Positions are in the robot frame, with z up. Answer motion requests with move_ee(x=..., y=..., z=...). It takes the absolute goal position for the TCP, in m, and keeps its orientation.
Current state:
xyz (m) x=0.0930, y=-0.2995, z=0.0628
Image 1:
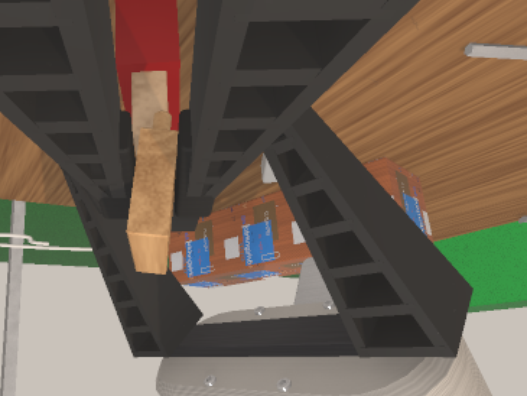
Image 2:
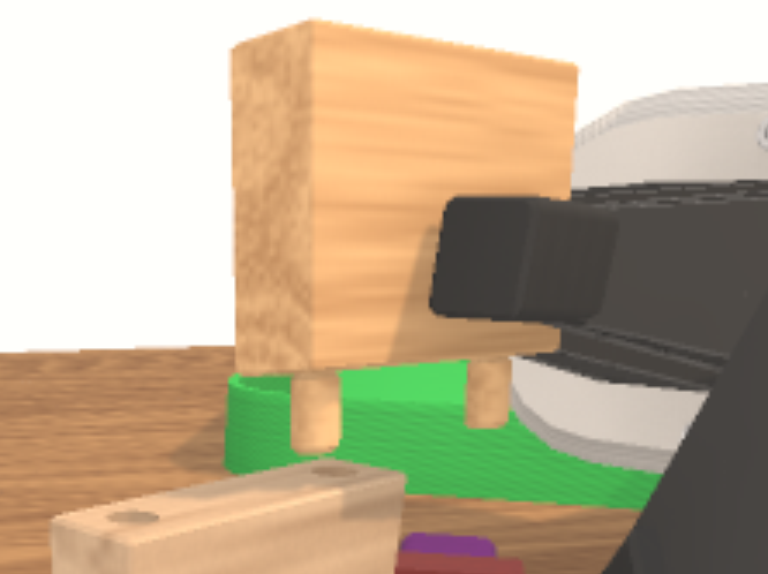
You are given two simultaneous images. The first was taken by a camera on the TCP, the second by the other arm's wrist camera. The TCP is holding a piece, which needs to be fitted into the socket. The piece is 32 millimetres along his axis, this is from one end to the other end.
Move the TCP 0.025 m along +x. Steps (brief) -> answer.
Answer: Now at x=0.0930, y=-0.2995, z=0.0628
Move by x=0.0250, y=0.0000, z=0.0000
x: 0.0930 + 0.0250 = 0.1180
y: -0.2995 + 0.0000 = -0.2995
z: 0.0628 + 0.0000 = 0.0628
Answer: move_ee(x=0.1180, y=-0.2995, z=0.0628)
